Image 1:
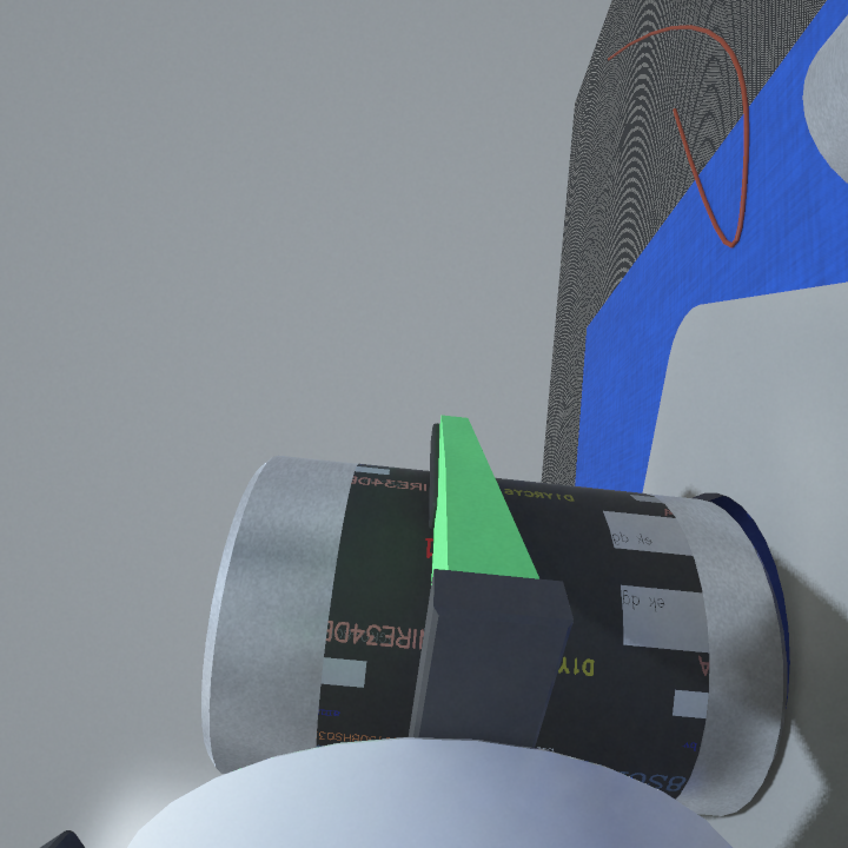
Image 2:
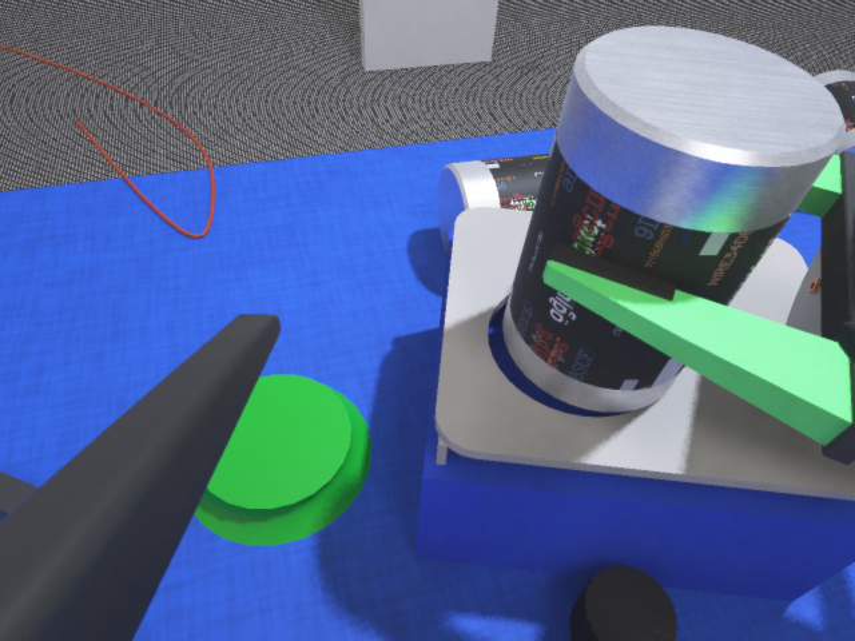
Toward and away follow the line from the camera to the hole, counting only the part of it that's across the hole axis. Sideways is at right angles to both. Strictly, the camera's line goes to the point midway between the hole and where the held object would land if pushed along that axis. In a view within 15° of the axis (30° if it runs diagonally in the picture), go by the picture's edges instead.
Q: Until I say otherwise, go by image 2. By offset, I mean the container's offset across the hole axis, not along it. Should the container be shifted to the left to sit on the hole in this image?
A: Yes
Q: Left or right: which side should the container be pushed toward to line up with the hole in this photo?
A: left
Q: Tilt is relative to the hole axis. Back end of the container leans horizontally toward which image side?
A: Right
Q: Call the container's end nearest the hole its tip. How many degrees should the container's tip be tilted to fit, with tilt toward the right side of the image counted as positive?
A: 3°
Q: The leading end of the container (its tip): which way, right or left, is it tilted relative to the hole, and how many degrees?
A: Left, 3°
